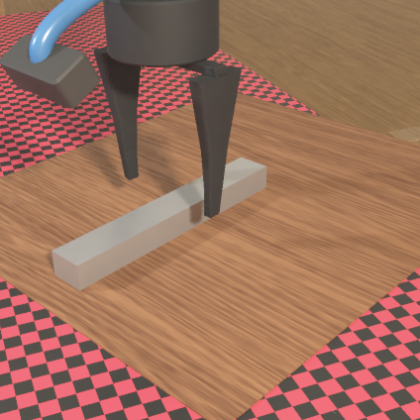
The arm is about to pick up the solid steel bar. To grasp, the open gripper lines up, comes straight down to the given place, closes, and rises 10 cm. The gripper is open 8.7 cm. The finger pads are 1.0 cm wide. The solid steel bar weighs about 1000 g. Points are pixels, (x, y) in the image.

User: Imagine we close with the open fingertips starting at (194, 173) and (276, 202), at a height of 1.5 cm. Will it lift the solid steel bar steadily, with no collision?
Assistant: No
